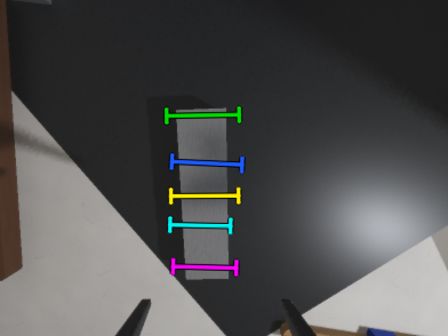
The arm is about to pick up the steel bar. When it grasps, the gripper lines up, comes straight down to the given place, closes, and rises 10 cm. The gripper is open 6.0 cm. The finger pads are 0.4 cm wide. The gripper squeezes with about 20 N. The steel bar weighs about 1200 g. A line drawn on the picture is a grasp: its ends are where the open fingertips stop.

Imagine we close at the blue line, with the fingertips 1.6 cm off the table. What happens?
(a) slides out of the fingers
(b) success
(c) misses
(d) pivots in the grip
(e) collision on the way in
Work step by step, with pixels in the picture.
Open fingertips: (171, 161) and (242, 164)
Way in: clear.
The fingers overlap it by 1.2 cm from their tips.
Width at the pads: 3.8 cm
Once gripped, the pads press on it head-on.
Weight: about 1200 g
Center of mass: (205, 197), 3.0 cm horizontally from the middle of where it's gripped
That's more twist than the pads can resist.
Answer: d
